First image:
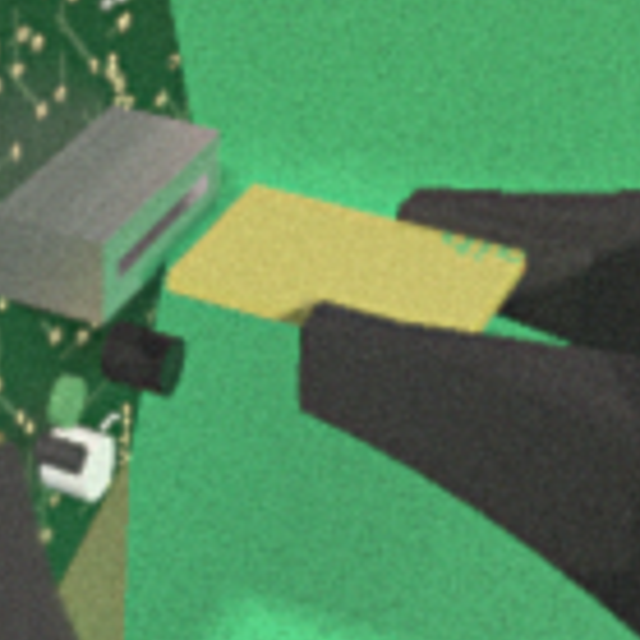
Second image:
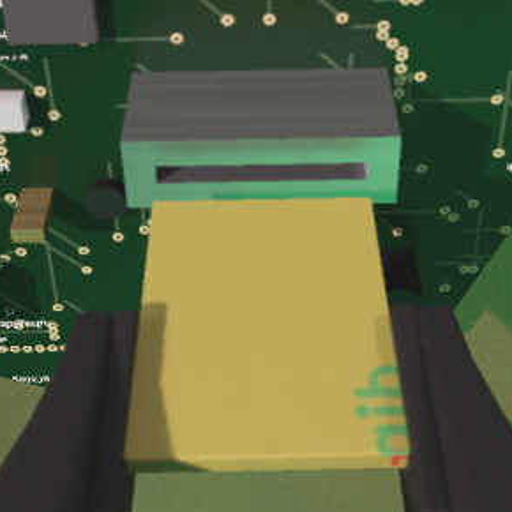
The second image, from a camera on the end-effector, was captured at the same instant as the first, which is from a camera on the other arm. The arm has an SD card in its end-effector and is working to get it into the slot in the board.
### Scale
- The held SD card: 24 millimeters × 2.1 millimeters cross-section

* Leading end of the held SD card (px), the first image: (210, 235)
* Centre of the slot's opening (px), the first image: (163, 224)
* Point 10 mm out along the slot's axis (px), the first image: (246, 246)
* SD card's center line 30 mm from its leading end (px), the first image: (473, 304)
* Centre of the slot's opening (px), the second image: (261, 173)
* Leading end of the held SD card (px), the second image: (262, 205)
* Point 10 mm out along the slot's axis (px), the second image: (262, 233)
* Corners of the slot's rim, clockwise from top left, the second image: (154, 166), (367, 162), (366, 179), (156, 183)
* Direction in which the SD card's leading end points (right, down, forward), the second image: [-0.02, -0.54, 0.84]
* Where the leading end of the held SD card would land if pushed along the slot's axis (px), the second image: (261, 171)
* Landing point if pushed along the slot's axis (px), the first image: (163, 222)
